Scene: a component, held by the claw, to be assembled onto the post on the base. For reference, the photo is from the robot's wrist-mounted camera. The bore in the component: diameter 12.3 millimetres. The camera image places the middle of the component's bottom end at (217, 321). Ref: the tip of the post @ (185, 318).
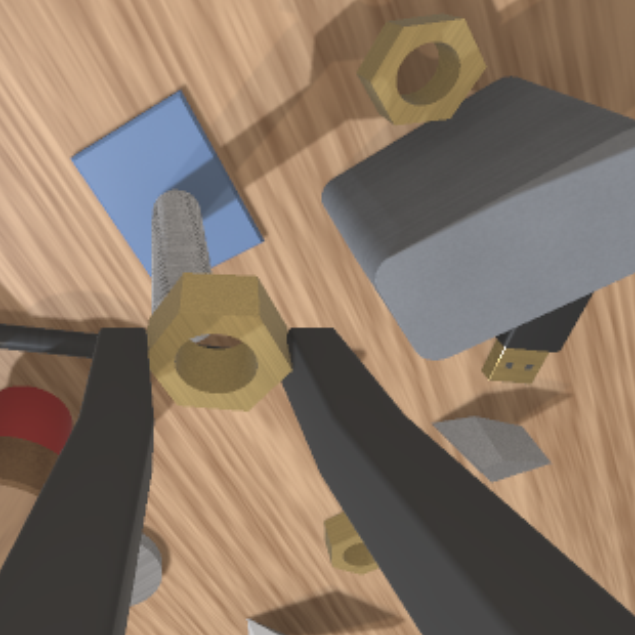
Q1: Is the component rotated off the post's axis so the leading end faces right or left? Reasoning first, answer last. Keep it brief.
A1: Leading end at (217, 321)
10 mm back along its center line: (215, 363)
If it were straight, that would be at (223, 358)
The difference has a component of 8.3 px left
At about 6.79 px/mm, that's 8.3 / 6.79 = 1.2 mm
Its tail end leans asin(1.2 / 10) = 7° that way, so its leading end points right
Answer: Right

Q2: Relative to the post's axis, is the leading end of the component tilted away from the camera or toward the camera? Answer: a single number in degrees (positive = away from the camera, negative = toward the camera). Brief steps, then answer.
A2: Leading end at (217, 321)
10 mm back along its center line: (215, 363)
If it were straight, that would be at (223, 358)
The difference has a component of 4.9 px away from the camera
At about 5.34 px/mm, that's 4.9 / 5.34 = 0.9 mm
Its tail end leans asin(0.9 / 10) = 5° that way, so its leading end points toward the camera
Answer: -5

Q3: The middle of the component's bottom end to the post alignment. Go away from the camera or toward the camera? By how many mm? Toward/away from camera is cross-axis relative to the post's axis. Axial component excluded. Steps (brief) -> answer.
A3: Leading end at (217, 321), post at (185, 318)
Gap along the axis ≈ 5.8 mm
Pushed straight on, it lands at (213, 302)
Its miss has a component of 12.3 px toward the camera
Scale that way ≈ 4.85 px/mm
Offset = 12.3 / 4.85 = 2.5 mm
Answer: Away, 2.5 mm
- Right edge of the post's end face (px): (218, 314)
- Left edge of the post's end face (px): (152, 322)
